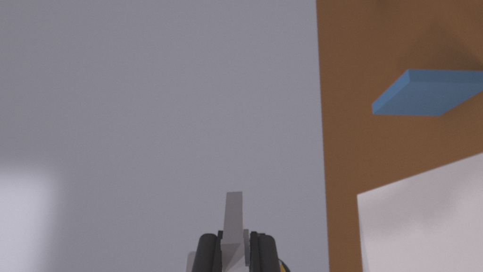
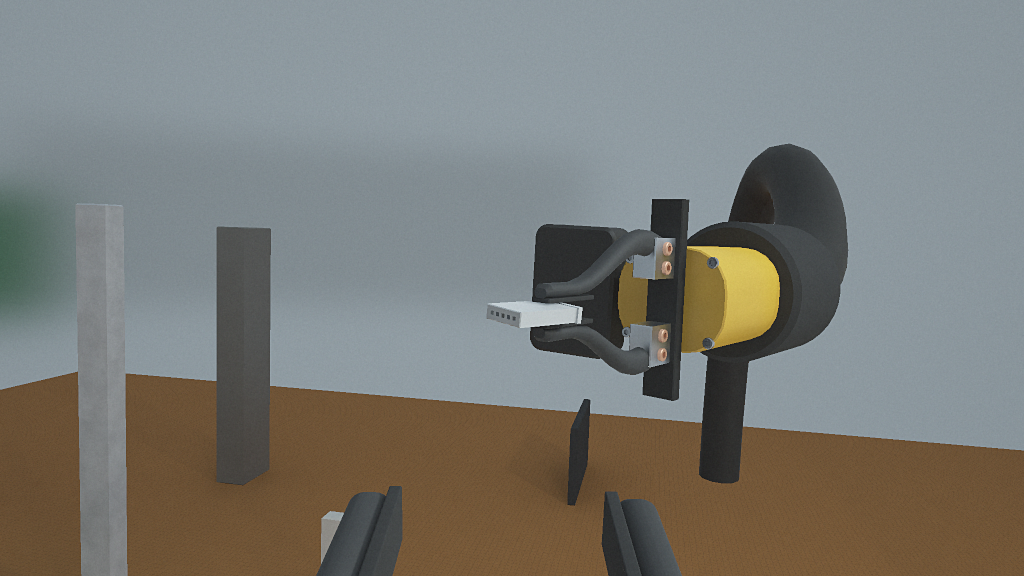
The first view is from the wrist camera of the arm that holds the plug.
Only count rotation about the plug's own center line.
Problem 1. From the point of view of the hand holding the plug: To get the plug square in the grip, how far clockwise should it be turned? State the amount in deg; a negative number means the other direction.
+5
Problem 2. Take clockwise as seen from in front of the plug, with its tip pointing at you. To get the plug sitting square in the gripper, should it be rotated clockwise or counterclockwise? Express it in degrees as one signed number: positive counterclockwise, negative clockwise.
+5
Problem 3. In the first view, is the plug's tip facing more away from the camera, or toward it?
away
